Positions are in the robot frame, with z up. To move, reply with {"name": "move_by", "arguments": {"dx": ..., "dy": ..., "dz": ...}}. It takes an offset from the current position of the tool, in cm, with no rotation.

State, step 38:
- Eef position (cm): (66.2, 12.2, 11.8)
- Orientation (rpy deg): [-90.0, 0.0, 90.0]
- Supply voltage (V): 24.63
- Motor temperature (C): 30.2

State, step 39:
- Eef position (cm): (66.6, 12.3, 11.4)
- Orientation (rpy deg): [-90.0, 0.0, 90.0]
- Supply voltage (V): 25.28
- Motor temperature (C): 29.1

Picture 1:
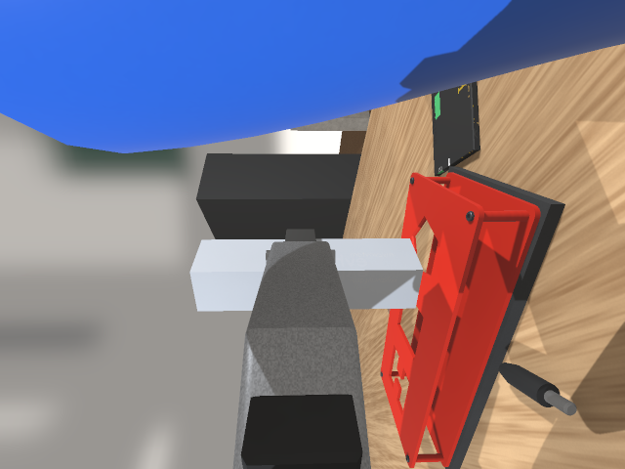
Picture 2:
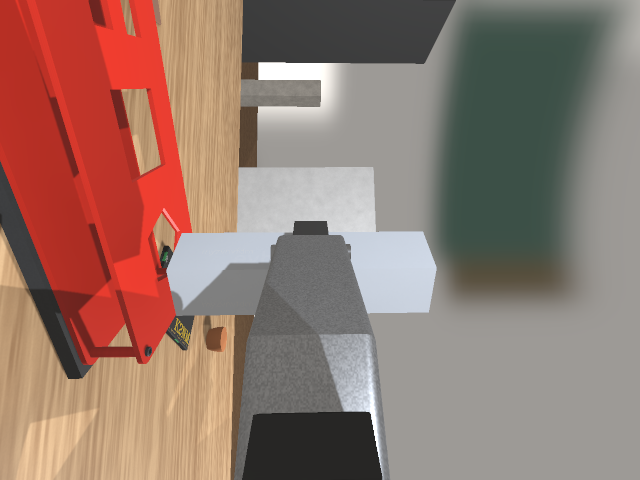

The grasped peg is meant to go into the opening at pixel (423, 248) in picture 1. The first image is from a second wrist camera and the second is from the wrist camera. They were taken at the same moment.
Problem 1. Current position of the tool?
(66.6, 12.3, 11.4)
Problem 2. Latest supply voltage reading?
25.28 V
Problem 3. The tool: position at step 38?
(66.2, 12.2, 11.8)
